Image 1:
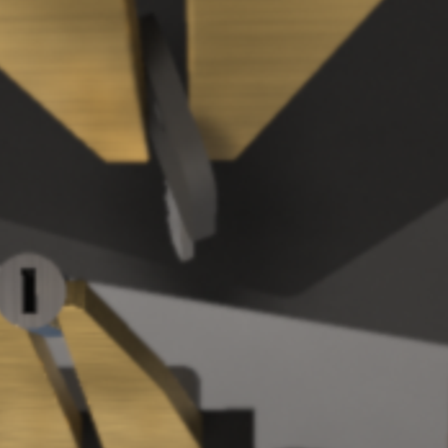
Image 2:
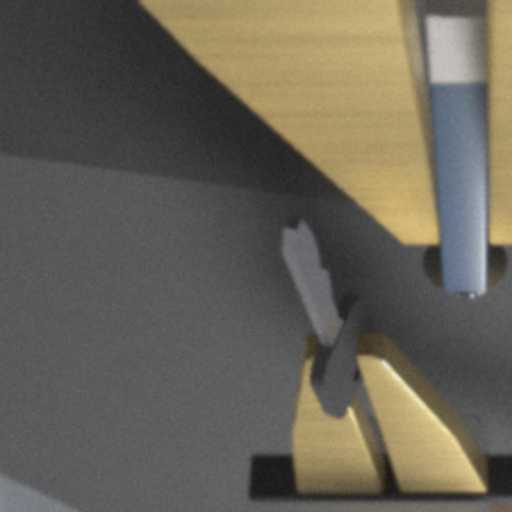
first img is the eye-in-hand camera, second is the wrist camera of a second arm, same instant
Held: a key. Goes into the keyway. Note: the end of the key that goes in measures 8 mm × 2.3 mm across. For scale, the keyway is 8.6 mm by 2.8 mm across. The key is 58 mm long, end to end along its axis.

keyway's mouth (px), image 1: (29, 291)
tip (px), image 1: (180, 244)
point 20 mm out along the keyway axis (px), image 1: (5, 276)
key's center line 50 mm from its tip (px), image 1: (171, 121)
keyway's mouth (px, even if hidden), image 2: (465, 261)
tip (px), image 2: (293, 223)
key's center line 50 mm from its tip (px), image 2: (348, 367)
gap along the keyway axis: 0.3 mm
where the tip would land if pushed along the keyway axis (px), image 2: (292, 221)
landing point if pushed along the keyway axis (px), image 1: (180, 244)
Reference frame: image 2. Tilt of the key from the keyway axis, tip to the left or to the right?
left
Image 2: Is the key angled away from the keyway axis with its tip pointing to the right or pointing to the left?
left
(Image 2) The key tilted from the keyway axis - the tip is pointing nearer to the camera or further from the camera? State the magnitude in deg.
nearer, 7.4 degrees
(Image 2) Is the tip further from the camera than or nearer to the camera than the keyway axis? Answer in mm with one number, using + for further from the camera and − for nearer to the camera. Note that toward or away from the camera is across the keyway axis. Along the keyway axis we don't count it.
13.6
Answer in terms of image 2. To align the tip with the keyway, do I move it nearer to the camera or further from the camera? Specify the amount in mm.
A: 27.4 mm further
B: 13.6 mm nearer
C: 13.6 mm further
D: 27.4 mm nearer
B
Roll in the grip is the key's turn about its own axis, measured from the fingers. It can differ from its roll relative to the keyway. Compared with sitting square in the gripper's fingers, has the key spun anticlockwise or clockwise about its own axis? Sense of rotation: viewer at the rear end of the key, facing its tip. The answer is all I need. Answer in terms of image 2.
anticlockwise
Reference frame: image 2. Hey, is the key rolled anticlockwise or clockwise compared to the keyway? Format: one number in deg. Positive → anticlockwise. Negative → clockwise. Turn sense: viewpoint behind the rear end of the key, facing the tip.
19.8
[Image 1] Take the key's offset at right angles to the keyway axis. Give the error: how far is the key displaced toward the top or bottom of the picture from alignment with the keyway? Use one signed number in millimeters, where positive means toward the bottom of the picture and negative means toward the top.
-8.7 mm
